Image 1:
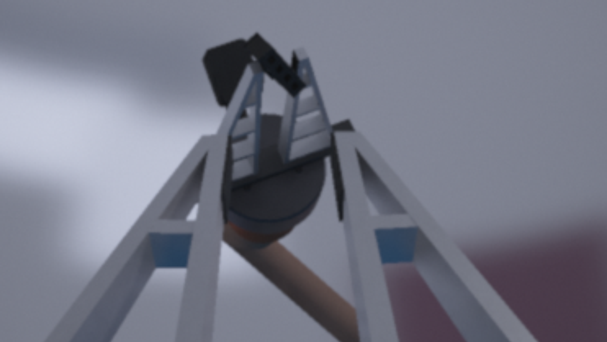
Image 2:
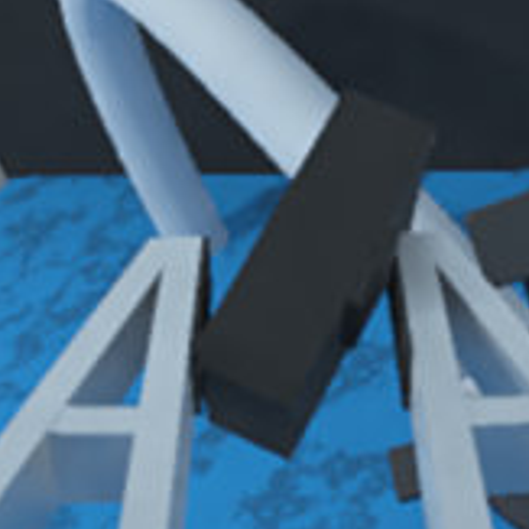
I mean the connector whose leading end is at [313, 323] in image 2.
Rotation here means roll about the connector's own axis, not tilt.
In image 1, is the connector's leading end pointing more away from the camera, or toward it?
toward
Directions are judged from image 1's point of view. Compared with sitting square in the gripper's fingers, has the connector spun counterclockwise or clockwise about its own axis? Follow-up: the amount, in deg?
counterclockwise, 28°
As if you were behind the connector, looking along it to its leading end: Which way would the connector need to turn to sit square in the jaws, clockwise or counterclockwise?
counterclockwise
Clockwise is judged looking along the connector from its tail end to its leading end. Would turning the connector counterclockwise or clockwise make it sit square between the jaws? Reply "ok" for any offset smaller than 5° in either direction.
counterclockwise
